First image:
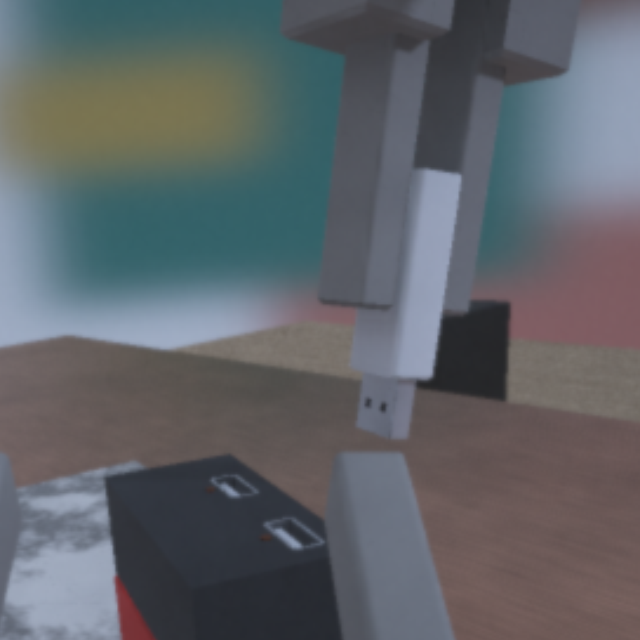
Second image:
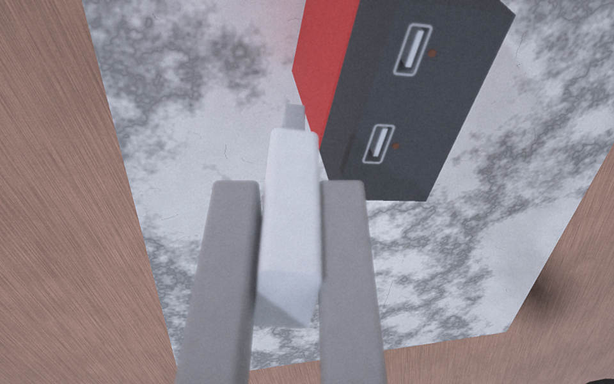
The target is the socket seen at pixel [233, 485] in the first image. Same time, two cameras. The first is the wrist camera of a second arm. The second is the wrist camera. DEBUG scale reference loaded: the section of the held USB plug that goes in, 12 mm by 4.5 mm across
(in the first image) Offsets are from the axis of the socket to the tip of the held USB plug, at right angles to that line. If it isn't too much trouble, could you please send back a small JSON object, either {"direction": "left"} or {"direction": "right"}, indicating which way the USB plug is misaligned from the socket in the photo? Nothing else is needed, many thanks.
{"direction": "right"}
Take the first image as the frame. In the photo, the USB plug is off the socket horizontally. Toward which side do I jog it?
The left side
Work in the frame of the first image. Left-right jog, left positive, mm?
30.6 mm
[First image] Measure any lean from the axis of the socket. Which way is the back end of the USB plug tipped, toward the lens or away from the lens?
Away from the lens
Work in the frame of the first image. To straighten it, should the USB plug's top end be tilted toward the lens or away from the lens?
Toward the lens, 6 degrees.
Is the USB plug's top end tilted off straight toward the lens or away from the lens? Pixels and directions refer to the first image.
Away from the lens, 6 degrees.
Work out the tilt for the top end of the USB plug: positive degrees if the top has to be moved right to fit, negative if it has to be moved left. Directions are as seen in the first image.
-9°
